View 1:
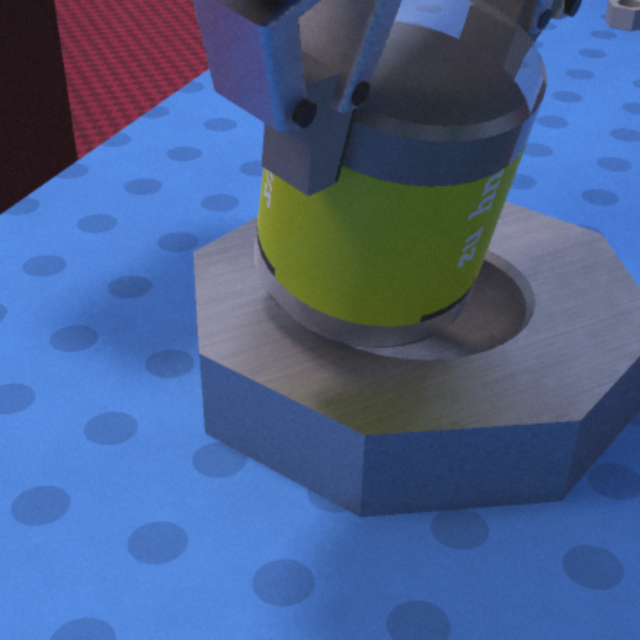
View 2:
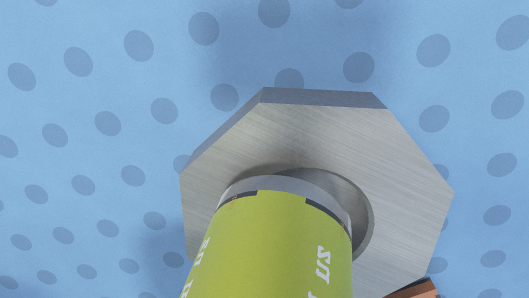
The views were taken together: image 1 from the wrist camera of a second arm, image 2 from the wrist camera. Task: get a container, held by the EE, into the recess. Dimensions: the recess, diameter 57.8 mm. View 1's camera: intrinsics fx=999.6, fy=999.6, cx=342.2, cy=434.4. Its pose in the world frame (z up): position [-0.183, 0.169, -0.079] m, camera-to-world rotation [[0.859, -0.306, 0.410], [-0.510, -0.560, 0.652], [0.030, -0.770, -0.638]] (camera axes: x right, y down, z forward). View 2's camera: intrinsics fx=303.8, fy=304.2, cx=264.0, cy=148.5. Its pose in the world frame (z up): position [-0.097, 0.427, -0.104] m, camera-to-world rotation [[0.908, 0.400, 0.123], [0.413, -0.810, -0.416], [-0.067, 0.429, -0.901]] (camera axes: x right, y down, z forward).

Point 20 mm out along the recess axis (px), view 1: [420, 219]
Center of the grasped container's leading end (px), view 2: [283, 219]
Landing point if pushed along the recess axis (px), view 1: [361, 293]
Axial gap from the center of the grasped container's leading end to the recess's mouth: 7.4 mm
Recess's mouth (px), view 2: [304, 227]

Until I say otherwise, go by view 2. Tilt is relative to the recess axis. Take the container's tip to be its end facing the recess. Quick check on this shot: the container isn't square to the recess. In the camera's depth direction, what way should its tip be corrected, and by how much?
Away from the camera, 14°
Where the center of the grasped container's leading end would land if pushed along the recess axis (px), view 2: [283, 208]

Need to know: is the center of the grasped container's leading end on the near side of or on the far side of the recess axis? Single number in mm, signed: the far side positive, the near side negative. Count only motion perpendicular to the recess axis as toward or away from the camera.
-10.5

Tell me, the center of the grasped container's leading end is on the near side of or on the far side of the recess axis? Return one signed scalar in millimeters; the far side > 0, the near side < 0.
-10.5
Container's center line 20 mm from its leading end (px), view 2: [274, 262]
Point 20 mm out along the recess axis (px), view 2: [306, 260]

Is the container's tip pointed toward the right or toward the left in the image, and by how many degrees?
Toward the right, 9°

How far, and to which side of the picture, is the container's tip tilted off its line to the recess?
9° to the right
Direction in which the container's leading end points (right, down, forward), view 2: [0.20, -0.63, 0.75]
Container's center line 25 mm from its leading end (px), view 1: [381, 191]
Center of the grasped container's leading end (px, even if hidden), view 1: [363, 268]
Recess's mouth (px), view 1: [414, 290]

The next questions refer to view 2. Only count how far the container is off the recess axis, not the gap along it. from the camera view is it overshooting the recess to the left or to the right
to the left

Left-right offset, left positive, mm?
8.9 mm

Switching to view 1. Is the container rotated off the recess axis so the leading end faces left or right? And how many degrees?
Left, 8°

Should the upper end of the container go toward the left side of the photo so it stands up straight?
Yes

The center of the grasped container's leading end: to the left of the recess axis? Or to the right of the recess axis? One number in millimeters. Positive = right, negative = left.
-13.4

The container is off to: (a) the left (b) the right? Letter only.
a
